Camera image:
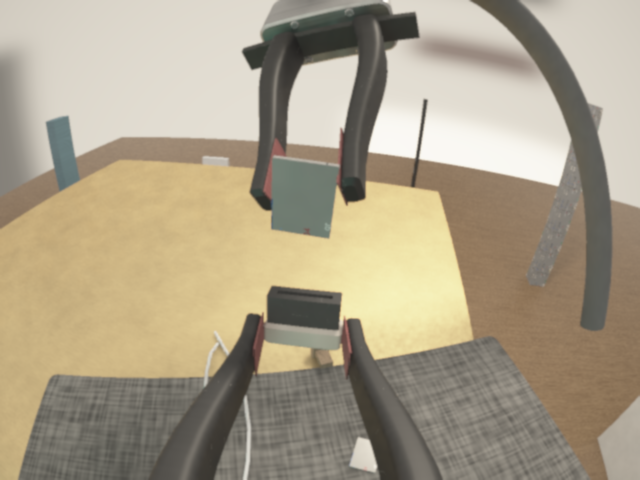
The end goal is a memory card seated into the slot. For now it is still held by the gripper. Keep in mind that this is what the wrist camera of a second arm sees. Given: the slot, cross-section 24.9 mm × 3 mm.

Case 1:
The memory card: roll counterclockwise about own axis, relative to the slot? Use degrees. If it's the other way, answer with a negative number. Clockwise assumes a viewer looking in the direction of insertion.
-1

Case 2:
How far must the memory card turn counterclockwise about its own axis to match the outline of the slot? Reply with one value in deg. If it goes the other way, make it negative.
1

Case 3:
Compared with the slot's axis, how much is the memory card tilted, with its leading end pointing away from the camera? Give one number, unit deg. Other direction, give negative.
18

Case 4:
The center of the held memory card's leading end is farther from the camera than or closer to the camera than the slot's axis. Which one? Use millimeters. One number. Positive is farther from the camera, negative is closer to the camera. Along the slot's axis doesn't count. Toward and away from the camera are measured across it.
-3
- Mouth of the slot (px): [305, 294]
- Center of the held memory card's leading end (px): [300, 233]
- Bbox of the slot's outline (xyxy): [277, 290, 333, 299]
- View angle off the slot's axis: 61°
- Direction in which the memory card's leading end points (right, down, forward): [-0.09, 0.79, 0.61]
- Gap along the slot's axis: 30 mm
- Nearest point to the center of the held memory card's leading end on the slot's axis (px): [307, 230]
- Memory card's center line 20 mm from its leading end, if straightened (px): [302, 184]
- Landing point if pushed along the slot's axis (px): [298, 298]
